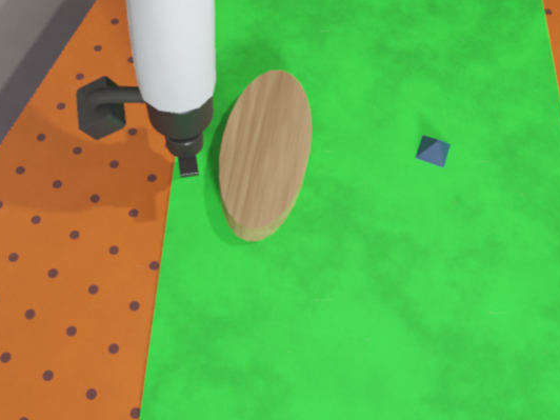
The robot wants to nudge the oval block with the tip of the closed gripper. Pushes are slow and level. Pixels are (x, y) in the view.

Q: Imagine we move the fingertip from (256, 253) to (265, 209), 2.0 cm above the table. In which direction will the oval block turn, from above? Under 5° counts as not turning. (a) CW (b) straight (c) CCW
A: b
